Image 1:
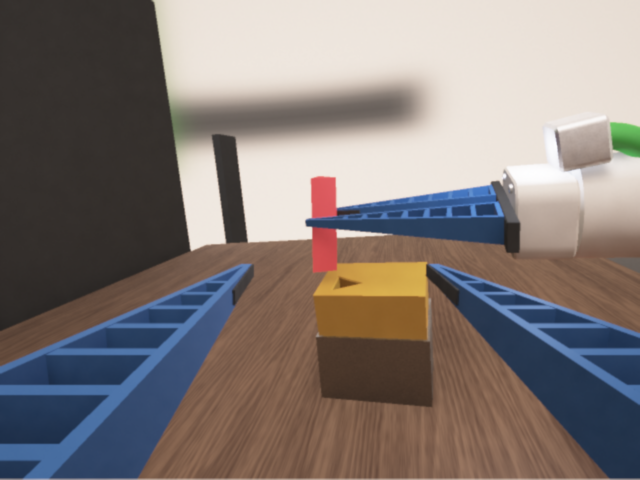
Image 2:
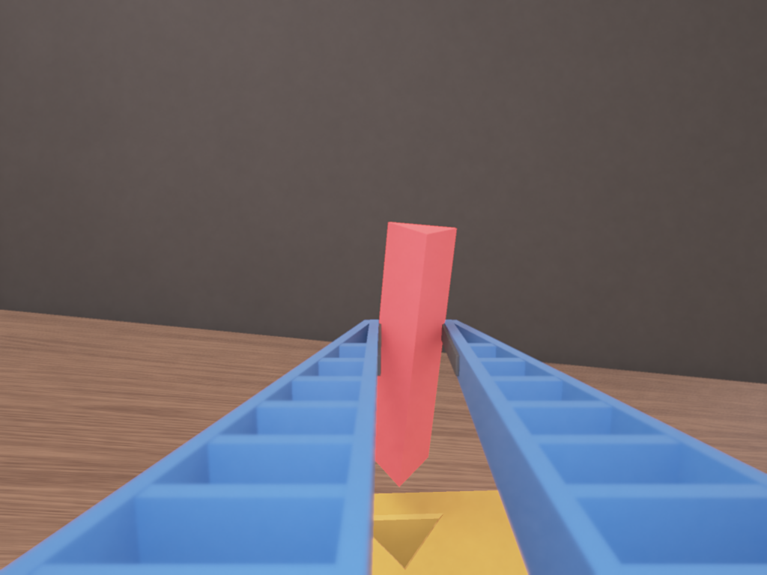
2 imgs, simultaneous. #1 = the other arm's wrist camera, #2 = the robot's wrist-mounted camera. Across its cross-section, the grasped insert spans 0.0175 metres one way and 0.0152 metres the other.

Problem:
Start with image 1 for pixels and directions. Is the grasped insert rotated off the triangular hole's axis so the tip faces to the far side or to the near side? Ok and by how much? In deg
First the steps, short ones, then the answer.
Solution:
If it were straight, the grasped insert would be seen about 68° from end-on
It's seen about 71° from end-on
Its back end leans 71 - 68 = 3° to the far side, so its tip points to the near side
=> near side, 3°
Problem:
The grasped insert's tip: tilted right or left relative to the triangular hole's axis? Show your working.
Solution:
Tip at (323, 269)
50 mm back along its center line: (322, 200)
If it were straight, that would be at (314, 202)
The difference has a component of 7.5 px right
At about 1.45 px/mm, that's 7.5 / 1.45 = 5.2 mm
Its back end leans asin(5.2 / 50) = 6° that way, so its tip points left
=> left
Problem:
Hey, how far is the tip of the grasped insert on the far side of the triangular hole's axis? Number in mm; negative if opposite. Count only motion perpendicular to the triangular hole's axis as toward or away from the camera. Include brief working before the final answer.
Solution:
Image 1: tip at (323, 269), triangular hole at (343, 283)
Image 2: tip at (398, 464), triangular hole at (400, 531)
Let g be the gap along the axis, d the offset away from image 1's camera, and s the offset to the right in image 1
s ≈ -13.3 mm
In image 1 it looks 11.5 mm out along the axis: 0.91 g + 0.41 d + 0.01 s = 11.5
In image 2 it looks -0.7 mm across the axis (right is positive): 0.93 d + 0.36 s = -0.7
Solving: g = 10.8 mm, d = 4.4 mm
=> 4.4
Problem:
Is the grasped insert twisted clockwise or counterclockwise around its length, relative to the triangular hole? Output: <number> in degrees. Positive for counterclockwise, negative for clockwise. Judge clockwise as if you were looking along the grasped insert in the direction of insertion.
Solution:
-3
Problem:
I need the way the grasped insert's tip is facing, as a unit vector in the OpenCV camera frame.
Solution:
[0.02, 0.97, 0.25]
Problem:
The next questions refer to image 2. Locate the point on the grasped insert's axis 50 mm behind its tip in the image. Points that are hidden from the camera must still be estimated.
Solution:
(417, 291)
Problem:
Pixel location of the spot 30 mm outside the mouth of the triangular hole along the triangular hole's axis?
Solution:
(400, 420)
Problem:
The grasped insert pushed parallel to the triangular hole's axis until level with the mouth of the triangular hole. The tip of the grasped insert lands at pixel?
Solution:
(398, 500)
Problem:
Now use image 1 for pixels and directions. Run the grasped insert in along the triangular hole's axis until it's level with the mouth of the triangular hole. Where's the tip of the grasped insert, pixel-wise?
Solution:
(325, 282)
